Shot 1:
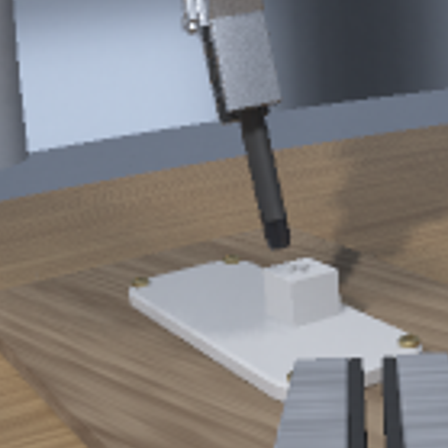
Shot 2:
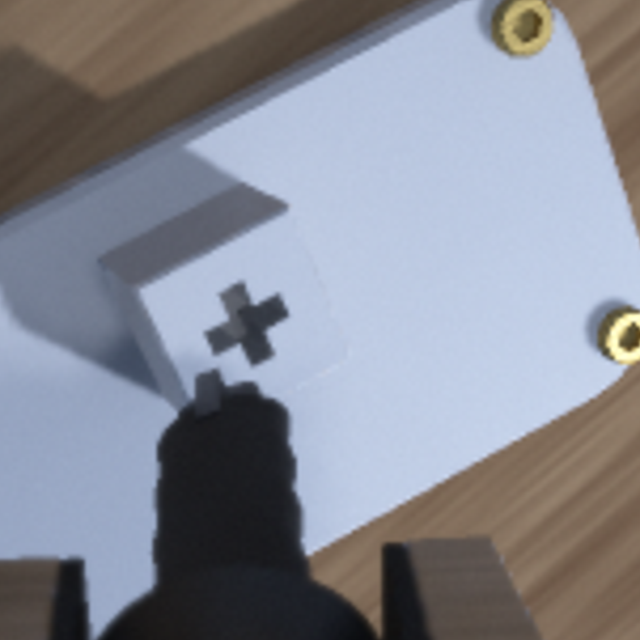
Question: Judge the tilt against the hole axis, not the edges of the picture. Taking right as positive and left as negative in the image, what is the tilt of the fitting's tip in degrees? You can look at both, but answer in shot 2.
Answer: 16°
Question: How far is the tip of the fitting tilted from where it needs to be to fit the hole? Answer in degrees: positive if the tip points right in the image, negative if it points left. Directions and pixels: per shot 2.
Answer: +16°
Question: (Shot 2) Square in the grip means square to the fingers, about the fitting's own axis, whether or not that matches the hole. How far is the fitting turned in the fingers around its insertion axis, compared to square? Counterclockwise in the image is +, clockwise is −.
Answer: 19°
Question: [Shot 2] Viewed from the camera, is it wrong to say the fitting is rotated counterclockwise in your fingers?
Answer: No
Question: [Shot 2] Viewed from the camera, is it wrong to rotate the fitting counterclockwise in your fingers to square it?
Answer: Yes
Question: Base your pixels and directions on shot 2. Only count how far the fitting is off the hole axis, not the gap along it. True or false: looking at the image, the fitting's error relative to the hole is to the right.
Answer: False
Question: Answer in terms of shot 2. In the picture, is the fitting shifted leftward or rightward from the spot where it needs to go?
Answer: It's shifted leftward.
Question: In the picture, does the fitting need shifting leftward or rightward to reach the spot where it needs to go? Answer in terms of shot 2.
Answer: It needs shifting rightward.
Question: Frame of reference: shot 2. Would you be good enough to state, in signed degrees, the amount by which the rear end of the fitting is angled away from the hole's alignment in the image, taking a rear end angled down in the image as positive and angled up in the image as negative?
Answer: +7°
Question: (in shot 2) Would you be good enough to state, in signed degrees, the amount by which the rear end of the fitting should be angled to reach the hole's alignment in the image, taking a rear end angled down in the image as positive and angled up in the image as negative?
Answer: -7°
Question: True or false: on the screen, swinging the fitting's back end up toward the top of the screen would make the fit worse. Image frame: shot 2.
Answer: False
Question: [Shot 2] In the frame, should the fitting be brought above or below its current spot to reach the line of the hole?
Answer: Above
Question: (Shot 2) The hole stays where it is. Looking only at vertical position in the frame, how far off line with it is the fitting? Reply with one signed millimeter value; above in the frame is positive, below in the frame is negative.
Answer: -4.8 mm
